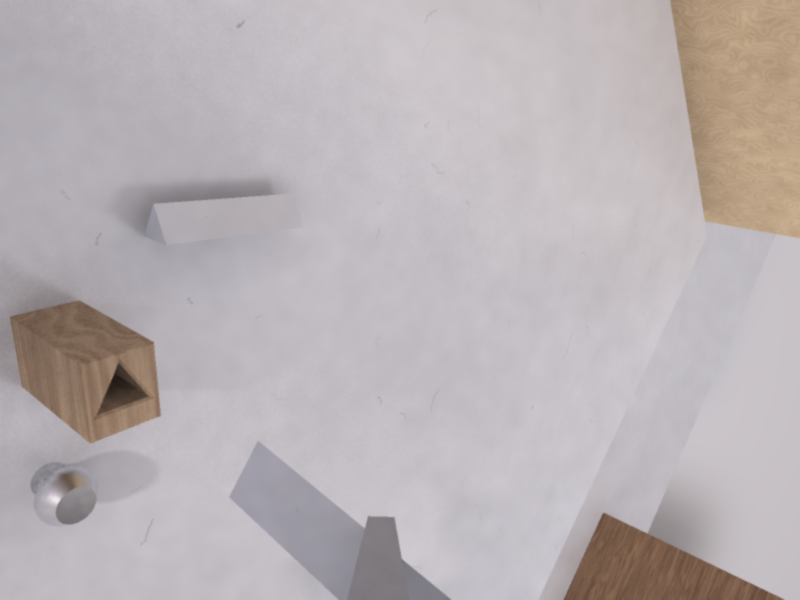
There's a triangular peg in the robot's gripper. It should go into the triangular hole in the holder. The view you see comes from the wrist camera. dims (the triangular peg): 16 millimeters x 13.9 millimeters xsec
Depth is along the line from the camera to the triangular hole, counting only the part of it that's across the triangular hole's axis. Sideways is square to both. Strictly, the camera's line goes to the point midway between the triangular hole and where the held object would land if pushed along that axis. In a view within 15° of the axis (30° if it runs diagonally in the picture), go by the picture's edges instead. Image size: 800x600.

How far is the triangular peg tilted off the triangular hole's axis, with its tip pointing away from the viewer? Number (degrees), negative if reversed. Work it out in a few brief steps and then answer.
Tip at x=256, y=469
30 mm back along its center line: x=335, y=538
If it were straight, that would be at x=337, y=523
The difference has a component of 7.9 px away from the viewer
At about 2.44 px/mm, that's 7.9 / 2.44 = 3.2 mm
Its back end leans asin(3.2 / 30) = 6° that way, so its tip points toward the viewer
So: -6
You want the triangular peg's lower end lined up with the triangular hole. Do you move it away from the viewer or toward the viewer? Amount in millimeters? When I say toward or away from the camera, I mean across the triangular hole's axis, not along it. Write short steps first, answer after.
Tip at x=256, y=469, triangular hole at x=123, y=392
Gap along the axis ≈ 61.5 mm
Pushed straight in, it lands at x=134, y=388
Its miss has a component of 6.3 px away from the viewer
Scale that way ≈ 2.68 px/mm
Offset = 6.3 / 2.68 = 2.4 mm
So: 2.4 mm toward
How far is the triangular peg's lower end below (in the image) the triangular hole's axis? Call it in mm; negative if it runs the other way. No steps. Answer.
-2.8
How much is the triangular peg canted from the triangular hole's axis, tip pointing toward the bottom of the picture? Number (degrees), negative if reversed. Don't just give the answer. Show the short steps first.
Tip at x=256, y=469
30 mm back along its center line: x=335, y=538
If it were straight, that would be at x=337, y=523
The difference has a component of 13.1 px toward the bottom of the picture
At about 4.61 px/mm, that's 13.1 / 4.61 = 2.8 mm
Its back end leans asin(2.8 / 30) = 5° that way, so its tip points toward the top of the picture
So: -5
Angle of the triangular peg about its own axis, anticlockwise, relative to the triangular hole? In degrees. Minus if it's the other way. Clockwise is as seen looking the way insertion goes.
0
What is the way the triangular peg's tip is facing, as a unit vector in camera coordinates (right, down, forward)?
[-0.74, -0.39, 0.56]
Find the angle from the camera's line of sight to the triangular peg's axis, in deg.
54
